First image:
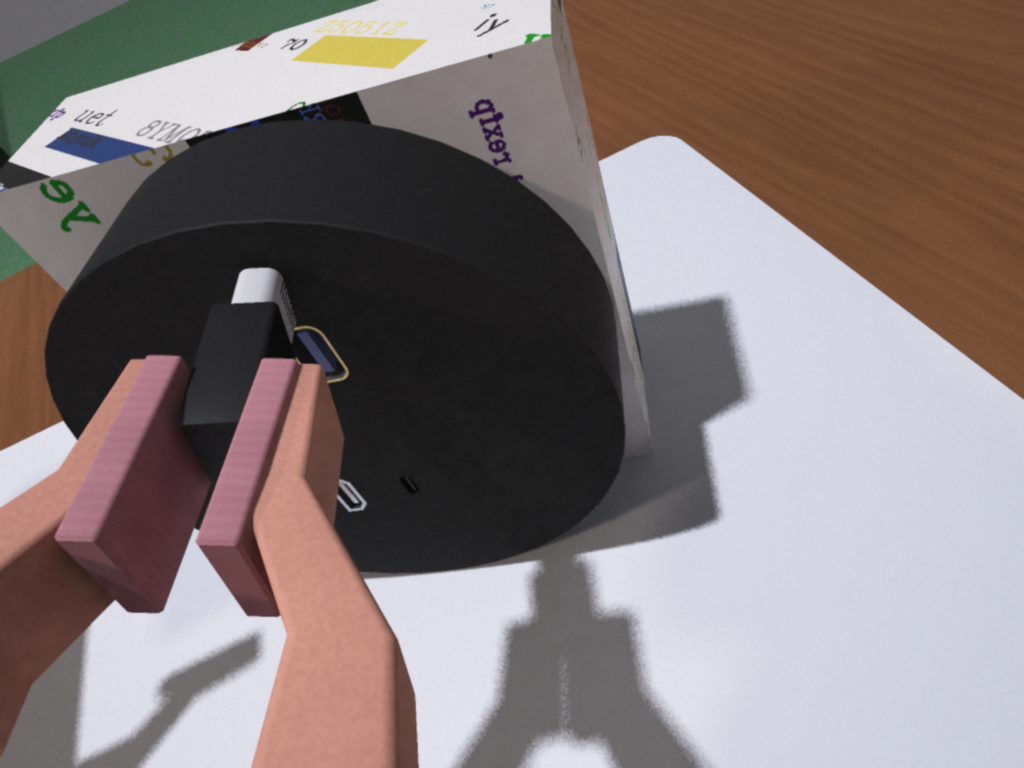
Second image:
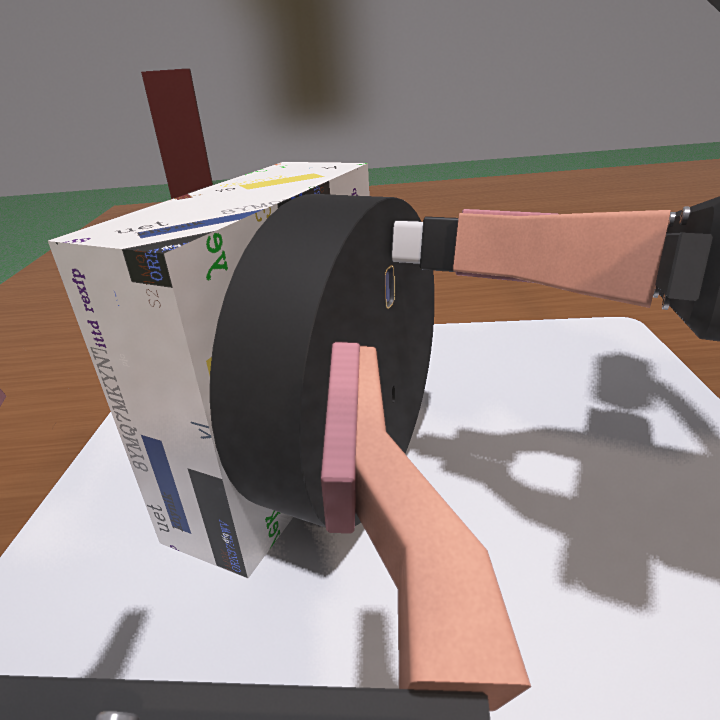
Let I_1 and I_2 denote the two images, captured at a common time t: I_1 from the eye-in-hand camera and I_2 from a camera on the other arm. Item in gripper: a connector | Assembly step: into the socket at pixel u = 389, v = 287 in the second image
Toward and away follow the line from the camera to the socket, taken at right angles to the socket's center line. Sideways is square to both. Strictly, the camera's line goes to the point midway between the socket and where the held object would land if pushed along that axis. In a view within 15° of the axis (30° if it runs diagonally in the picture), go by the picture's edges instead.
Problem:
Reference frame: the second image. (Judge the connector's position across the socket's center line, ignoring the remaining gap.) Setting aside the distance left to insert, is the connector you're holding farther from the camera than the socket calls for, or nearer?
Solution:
Nearer
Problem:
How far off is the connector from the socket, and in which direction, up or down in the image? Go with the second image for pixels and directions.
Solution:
17.6 mm up
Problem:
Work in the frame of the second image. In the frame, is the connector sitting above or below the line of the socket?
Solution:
Above
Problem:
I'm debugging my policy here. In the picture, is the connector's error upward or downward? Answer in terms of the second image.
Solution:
Upward
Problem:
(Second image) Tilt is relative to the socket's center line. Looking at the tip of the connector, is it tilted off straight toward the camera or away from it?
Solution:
Toward
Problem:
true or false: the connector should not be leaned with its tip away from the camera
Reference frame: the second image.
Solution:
false
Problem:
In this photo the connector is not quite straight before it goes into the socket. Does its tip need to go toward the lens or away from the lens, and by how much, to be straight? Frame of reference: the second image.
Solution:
Away from the lens, 6°
